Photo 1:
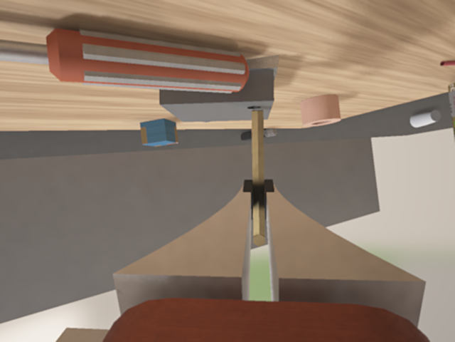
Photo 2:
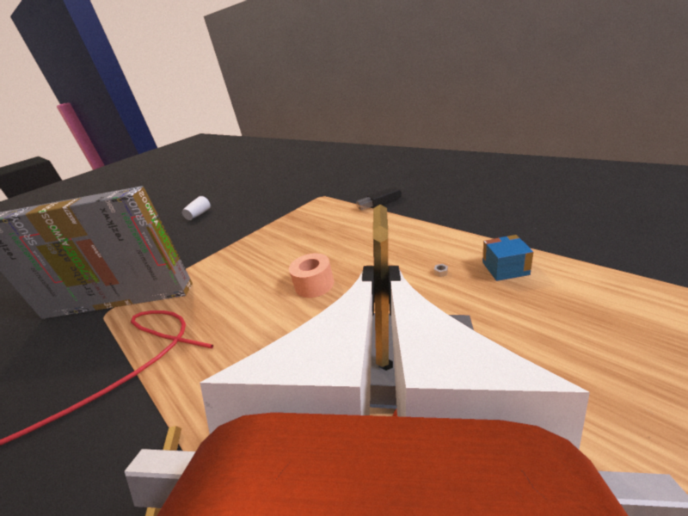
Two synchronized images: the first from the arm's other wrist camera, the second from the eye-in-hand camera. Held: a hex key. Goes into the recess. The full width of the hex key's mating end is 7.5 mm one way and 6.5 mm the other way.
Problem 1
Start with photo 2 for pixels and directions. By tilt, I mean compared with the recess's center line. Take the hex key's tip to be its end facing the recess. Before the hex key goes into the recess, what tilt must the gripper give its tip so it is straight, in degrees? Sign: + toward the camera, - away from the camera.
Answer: -8°
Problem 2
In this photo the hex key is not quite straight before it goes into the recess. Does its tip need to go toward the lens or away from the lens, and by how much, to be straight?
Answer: Away from the lens, 8°
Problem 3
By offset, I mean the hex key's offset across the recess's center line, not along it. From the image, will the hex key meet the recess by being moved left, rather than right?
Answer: No
